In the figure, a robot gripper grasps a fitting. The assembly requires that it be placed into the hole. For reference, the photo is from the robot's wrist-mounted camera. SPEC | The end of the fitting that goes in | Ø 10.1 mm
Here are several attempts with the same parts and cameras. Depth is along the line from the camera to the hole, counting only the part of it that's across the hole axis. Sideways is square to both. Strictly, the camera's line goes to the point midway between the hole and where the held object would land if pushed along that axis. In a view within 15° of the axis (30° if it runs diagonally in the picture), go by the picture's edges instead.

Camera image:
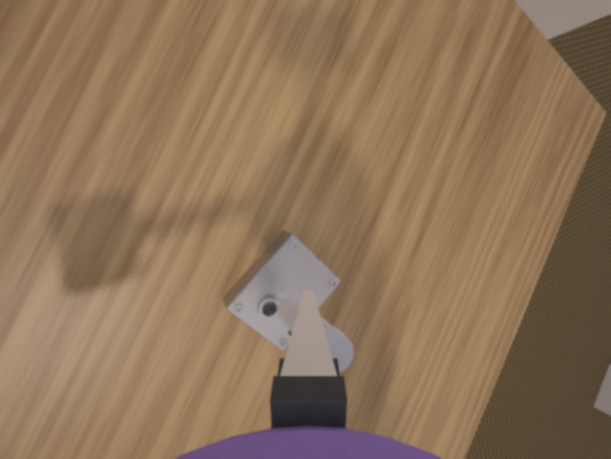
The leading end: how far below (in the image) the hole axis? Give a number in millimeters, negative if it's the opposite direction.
-5.7
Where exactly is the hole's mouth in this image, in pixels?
(269,308)
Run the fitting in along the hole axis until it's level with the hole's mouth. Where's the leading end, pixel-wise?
(279,299)

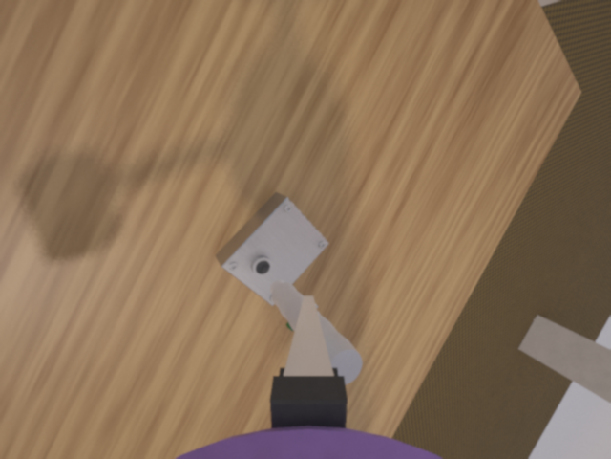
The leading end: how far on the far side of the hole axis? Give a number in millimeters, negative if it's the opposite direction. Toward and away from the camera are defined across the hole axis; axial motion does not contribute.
1.9
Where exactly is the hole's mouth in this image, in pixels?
(262,267)
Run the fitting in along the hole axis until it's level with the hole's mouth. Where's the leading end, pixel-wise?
(263,270)
